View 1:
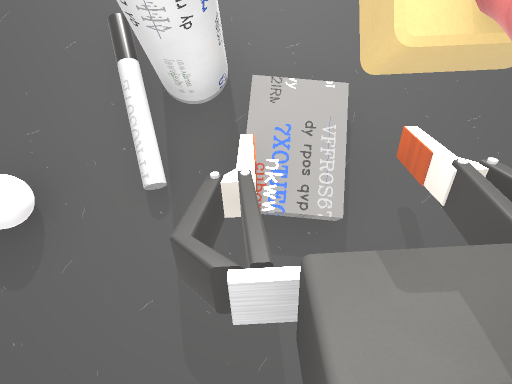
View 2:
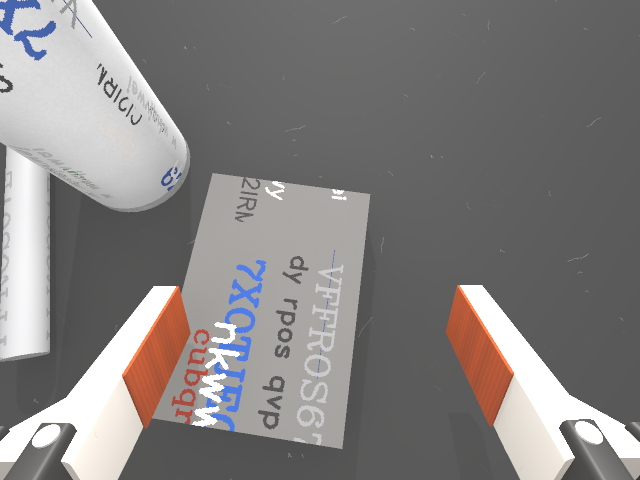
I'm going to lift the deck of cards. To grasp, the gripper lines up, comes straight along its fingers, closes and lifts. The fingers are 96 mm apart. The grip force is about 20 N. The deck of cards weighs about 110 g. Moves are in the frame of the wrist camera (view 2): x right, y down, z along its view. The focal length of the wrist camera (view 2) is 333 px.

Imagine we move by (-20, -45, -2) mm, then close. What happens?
The fingers miss it, and close on air.
